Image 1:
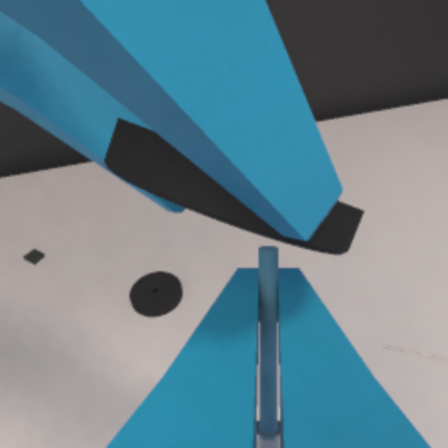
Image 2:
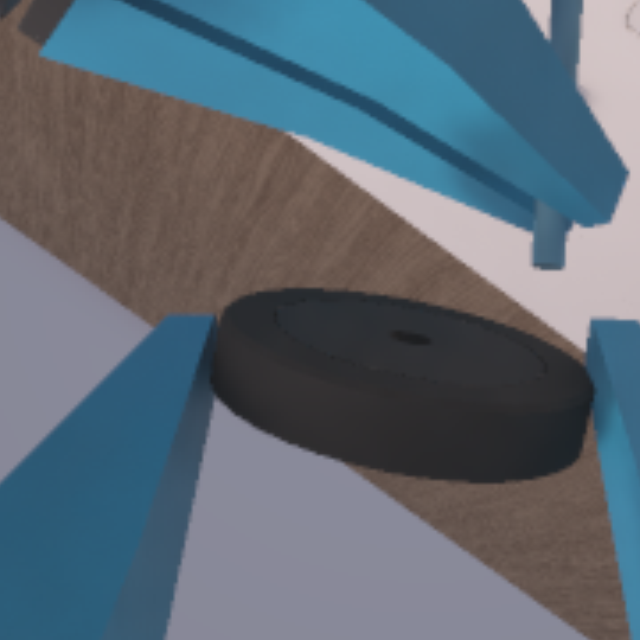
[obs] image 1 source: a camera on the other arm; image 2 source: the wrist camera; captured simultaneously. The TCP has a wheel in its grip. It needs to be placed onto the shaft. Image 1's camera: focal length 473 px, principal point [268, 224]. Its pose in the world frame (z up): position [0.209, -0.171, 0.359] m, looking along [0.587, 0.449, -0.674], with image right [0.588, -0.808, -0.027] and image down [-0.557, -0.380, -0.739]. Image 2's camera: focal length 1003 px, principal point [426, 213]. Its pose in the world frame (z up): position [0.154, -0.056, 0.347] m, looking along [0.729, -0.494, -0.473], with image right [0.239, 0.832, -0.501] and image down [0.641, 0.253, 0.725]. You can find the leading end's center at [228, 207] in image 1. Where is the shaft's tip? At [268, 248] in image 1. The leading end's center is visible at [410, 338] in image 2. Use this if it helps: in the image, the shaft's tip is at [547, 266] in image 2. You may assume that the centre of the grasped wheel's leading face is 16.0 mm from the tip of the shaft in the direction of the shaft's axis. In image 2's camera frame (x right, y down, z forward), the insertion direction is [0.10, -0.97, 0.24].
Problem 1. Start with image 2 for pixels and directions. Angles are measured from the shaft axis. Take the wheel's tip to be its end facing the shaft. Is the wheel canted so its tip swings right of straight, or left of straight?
Right
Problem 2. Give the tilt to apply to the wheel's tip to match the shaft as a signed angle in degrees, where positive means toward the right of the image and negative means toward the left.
-7°
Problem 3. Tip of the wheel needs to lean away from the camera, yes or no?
Yes
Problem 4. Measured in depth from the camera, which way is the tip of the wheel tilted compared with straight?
Toward the camera
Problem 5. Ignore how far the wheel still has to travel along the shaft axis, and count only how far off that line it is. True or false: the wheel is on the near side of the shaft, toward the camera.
True
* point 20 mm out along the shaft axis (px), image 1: [268, 173]
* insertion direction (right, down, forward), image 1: [0.00, 0.98, 0.21]
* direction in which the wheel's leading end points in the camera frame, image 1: [-0.35, 0.93, 0.10]
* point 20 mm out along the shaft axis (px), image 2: [538, 393]
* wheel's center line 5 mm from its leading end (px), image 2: [403, 373]
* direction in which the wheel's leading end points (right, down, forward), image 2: [0.19, -0.97, -0.12]
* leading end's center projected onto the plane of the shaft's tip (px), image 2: [422, 223]
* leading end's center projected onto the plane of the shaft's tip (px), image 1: [230, 283]
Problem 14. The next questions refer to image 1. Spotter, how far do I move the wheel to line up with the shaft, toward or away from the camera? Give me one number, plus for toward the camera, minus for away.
-27.8 mm
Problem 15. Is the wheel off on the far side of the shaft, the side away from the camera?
No
